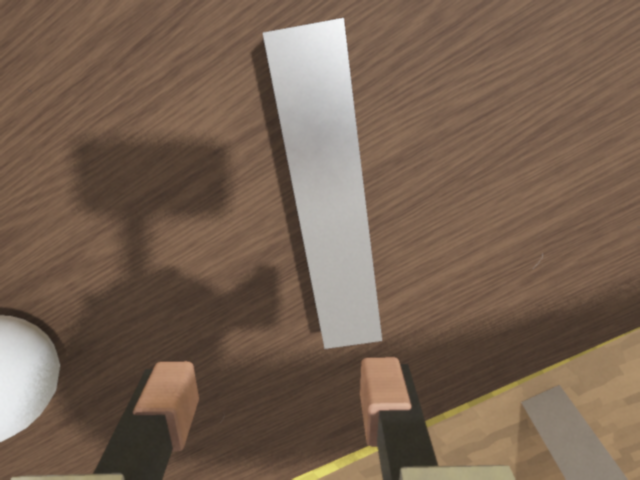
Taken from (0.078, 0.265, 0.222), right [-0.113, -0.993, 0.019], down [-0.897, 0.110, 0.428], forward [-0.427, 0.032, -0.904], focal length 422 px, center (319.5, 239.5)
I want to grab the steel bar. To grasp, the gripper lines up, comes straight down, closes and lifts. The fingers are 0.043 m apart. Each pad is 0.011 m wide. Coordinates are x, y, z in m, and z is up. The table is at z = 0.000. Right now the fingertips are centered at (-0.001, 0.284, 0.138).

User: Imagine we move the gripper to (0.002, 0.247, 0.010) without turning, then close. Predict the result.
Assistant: A finger hits the steel bar on the way in.
